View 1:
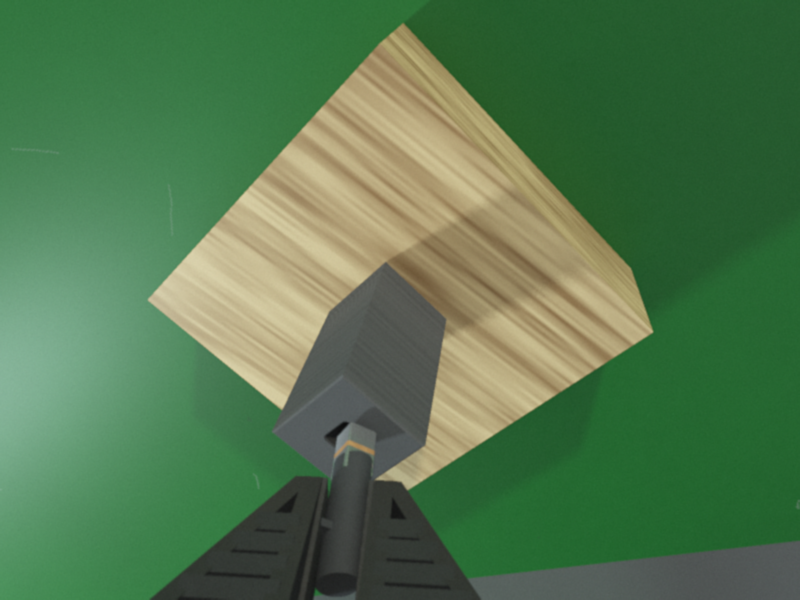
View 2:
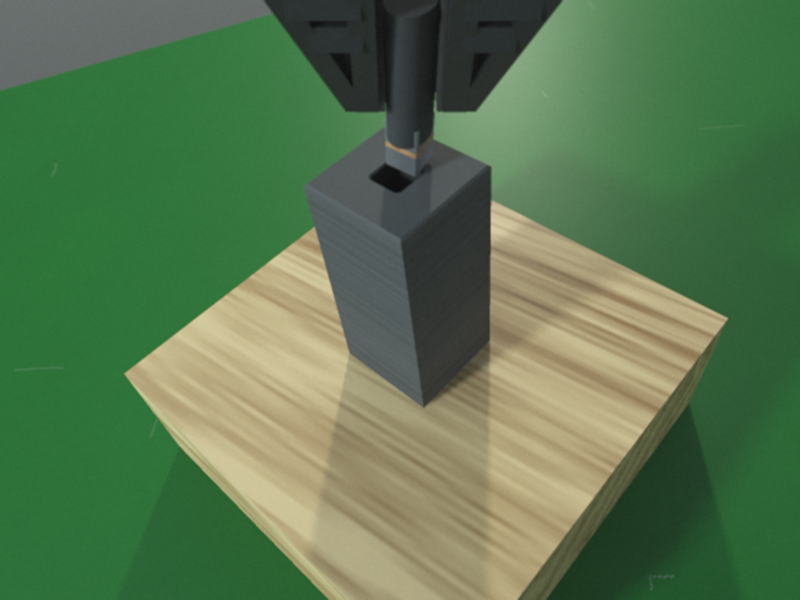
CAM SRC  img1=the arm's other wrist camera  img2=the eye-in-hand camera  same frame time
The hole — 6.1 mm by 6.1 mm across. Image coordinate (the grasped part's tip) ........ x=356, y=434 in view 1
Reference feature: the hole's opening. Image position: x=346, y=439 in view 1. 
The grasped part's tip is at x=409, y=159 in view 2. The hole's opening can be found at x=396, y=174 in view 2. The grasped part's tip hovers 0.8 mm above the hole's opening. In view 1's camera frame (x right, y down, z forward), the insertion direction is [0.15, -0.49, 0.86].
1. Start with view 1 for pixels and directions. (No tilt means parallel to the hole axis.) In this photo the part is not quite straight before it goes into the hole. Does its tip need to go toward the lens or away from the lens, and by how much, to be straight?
Away from the lens, 9°
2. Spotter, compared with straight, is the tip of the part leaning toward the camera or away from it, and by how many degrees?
Toward the camera, 9°
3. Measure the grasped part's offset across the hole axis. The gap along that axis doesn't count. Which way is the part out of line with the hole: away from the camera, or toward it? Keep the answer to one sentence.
It is out of line toward the camera.
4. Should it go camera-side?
No.
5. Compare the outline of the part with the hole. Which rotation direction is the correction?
Clockwise
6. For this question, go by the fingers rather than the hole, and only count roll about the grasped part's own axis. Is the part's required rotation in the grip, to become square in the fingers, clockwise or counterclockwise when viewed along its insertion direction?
Counterclockwise
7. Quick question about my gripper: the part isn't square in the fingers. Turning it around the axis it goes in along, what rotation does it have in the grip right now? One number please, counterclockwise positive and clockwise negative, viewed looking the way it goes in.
-31°
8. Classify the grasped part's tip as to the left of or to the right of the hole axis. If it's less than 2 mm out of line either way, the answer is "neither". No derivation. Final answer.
neither
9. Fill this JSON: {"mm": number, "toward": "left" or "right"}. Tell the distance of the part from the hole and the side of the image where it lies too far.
{"mm": 1, "toward": "right"}
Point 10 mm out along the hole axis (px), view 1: x=334, y=479
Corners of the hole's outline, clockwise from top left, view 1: x=323, y=437, x=345, y=421, x=370, y=441, x=348, y=457
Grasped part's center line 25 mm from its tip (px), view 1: x=339, y=568
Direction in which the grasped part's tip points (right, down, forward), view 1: [0.05, -0.64, 0.77]
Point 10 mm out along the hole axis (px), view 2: x=389, y=117
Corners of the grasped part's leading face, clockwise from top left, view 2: x=403, y=141, x=433, y=154, x=415, y=178, x=385, y=164
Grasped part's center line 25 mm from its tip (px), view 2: x=412, y=15
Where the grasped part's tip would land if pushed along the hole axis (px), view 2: x=409, y=163
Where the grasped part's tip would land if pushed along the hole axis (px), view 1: x=357, y=431
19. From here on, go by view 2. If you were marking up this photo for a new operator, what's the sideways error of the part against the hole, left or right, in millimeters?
Right, 2 mm
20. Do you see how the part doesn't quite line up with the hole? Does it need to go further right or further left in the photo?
It needs to go further left.
